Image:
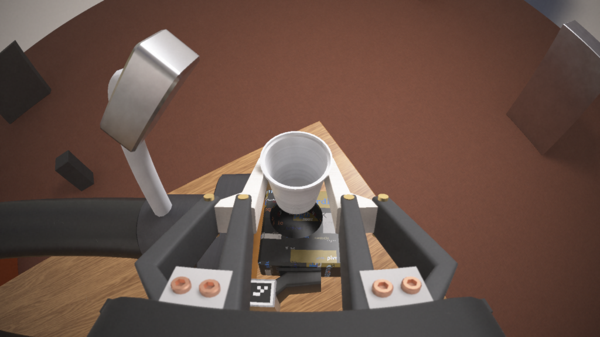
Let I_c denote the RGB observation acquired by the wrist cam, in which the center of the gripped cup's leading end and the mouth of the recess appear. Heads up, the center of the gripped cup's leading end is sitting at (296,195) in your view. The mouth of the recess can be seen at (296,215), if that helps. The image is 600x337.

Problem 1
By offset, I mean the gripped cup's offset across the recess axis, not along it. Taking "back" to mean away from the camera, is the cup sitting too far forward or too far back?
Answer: too far back
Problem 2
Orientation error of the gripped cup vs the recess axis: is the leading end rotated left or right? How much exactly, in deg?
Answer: 0°
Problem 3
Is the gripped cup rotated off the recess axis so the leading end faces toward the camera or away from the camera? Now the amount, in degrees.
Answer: Away, 10°
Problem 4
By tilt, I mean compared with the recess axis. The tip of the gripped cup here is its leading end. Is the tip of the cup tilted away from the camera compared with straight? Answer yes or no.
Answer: yes
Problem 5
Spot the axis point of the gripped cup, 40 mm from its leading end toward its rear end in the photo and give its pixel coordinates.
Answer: (296,158)
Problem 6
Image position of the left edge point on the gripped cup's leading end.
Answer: (275,195)
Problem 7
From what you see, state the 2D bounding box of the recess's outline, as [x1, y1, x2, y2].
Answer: [269, 195, 322, 238]
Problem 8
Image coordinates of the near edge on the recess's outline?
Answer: (296,238)
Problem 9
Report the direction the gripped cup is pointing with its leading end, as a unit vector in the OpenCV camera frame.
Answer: [-0.01, 0.58, 0.81]
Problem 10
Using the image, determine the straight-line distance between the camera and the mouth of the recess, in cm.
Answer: 18.5 cm
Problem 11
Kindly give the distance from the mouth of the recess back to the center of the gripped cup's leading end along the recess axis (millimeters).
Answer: 8.8 mm
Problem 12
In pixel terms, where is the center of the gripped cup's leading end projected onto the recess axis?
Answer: (296,207)
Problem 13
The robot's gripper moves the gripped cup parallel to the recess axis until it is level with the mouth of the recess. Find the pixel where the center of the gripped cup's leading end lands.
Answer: (296,203)
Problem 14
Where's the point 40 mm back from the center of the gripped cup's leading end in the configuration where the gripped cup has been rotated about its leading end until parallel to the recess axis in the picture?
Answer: (296,148)
